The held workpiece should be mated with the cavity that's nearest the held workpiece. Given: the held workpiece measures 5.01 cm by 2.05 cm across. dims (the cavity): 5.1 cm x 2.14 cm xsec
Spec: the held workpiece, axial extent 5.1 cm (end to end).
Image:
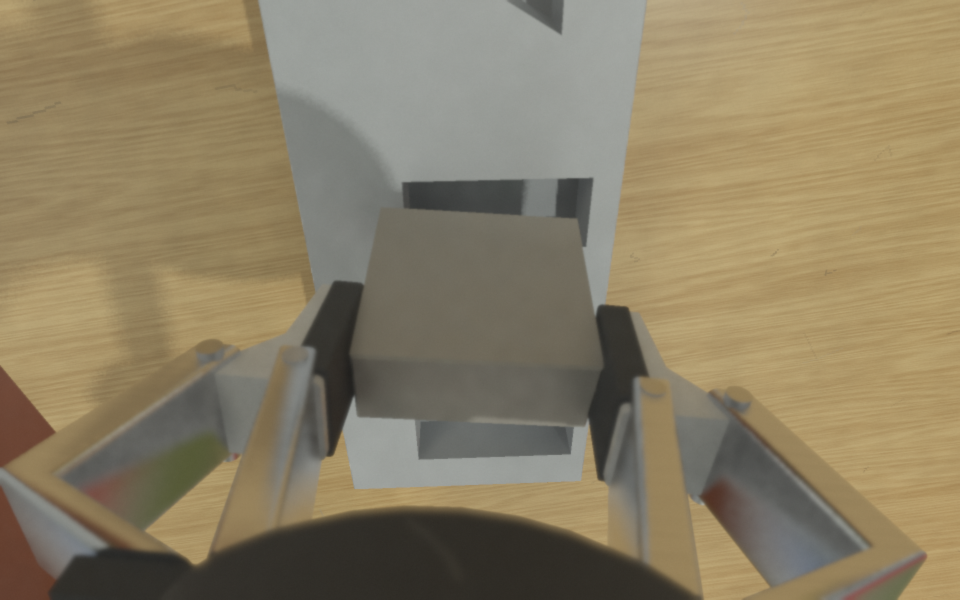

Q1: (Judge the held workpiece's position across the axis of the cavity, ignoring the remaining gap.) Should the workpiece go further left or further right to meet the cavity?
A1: right
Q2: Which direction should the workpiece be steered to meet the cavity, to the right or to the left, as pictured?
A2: It should be steered to the right.
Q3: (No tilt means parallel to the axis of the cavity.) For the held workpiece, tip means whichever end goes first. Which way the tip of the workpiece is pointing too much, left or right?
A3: It points too much to the right.
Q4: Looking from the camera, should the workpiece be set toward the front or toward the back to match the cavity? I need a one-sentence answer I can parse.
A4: It should be set toward the front.
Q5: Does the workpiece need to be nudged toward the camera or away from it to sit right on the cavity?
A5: Toward it
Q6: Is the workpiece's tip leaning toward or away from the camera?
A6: It's leaning toward the camera.
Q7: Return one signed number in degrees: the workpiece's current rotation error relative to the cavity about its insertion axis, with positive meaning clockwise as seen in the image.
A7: 4
